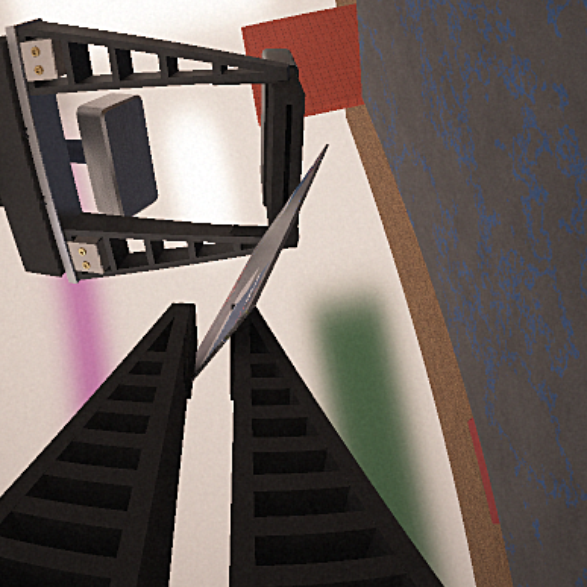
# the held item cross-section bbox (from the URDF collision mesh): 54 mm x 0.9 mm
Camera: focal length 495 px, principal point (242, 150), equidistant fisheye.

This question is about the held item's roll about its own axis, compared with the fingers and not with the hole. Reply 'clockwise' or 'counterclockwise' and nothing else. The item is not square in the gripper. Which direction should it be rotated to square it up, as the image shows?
counterclockwise

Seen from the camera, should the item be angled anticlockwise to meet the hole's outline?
Yes

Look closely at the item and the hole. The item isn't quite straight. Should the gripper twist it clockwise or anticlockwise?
anticlockwise

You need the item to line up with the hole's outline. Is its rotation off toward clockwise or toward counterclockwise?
It's off toward clockwise.

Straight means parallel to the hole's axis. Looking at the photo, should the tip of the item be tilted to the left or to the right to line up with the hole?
To the left.

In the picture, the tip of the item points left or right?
right

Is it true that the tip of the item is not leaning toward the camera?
Yes

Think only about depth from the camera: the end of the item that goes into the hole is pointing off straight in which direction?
Away from the camera

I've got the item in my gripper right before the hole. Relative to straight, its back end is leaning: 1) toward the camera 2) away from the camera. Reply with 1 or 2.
1

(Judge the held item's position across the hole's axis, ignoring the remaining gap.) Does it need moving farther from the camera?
No.
